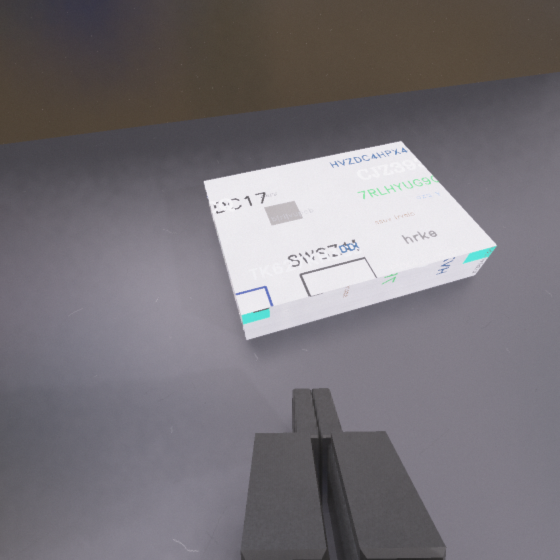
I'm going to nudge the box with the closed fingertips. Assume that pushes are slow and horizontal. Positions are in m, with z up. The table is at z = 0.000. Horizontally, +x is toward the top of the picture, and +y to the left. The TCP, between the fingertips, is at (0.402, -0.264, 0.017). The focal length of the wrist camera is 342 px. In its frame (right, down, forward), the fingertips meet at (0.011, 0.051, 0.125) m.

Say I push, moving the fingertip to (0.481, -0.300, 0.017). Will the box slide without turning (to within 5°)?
No.

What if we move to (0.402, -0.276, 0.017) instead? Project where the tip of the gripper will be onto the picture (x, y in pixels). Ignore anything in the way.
(345, 418)
